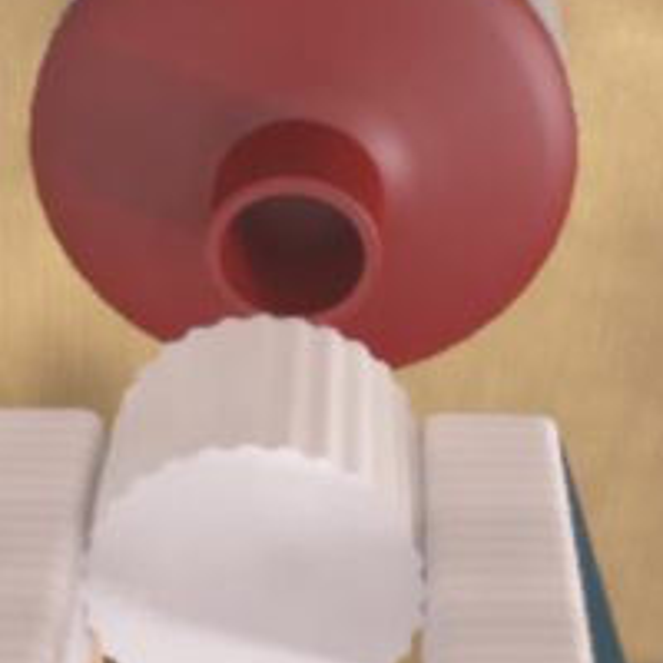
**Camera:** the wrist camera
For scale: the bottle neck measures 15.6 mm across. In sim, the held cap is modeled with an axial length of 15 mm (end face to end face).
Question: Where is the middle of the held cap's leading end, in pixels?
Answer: (266, 448)
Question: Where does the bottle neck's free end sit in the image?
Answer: (291, 256)
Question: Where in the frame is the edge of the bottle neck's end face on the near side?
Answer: (300, 179)
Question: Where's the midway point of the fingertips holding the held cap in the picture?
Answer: (264, 477)
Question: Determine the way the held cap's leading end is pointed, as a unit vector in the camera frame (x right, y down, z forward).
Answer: [0.00, -0.41, 0.91]
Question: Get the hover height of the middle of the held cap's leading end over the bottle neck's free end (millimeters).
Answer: 32.4
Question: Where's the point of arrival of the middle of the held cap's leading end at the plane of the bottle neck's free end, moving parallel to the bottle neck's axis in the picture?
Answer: (295, 201)
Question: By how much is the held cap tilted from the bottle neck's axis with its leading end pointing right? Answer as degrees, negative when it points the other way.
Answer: -1
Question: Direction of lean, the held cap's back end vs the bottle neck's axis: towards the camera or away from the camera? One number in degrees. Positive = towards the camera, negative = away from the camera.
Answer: 5
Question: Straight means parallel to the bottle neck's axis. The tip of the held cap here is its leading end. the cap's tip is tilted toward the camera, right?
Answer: no
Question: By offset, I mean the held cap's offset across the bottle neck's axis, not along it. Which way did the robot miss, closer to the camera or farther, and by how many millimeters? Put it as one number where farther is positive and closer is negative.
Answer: -5.6 mm
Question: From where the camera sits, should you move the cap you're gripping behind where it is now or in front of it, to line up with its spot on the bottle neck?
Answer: Behind
